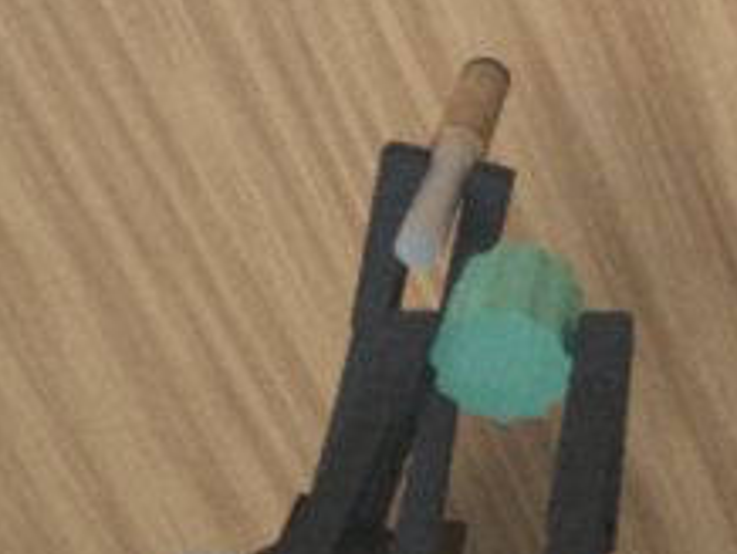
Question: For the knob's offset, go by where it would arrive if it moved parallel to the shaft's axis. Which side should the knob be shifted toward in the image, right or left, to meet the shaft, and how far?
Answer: Left, 19.0 mm

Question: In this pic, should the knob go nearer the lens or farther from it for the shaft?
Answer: Nearer
